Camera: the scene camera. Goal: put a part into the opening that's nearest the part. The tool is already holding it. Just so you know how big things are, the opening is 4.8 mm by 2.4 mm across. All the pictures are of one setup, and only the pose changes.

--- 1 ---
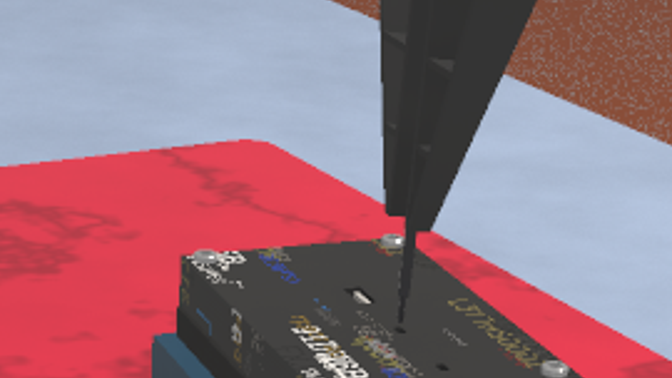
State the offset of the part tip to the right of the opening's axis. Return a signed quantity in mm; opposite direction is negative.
0
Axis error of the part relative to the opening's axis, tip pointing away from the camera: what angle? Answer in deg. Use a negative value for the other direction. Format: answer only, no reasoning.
2
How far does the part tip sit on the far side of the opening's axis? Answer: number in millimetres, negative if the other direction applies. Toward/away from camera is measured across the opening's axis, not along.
0
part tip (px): (400, 322)
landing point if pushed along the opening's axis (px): (399, 329)
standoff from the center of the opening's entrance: 2 mm

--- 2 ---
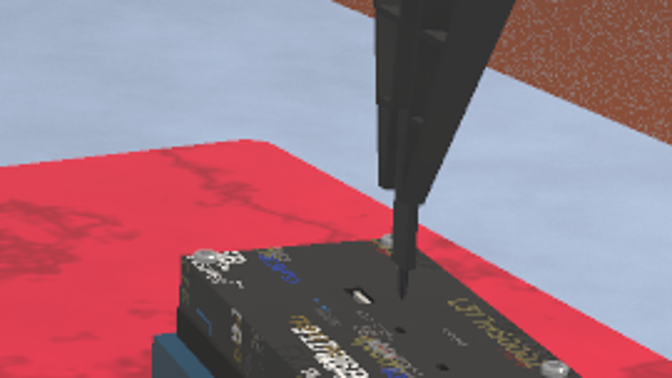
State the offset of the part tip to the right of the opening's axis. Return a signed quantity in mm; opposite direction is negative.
0
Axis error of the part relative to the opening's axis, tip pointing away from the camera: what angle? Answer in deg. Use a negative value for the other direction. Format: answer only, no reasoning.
0
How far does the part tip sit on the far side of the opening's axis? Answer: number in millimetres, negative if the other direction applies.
0
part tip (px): (401, 298)
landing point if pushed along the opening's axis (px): (399, 329)
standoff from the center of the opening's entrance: 9 mm

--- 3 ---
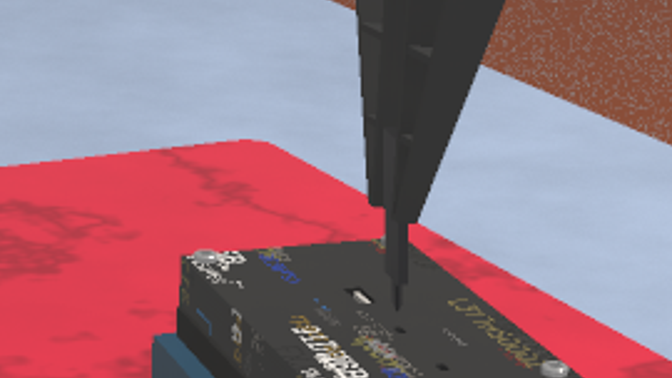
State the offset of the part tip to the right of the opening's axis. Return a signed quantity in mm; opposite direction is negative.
-1
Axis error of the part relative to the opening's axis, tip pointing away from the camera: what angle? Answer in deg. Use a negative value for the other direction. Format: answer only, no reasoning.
7
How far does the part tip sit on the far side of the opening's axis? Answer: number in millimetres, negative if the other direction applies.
-1
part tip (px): (396, 309)
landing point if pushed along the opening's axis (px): (395, 330)
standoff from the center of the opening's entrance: 6 mm
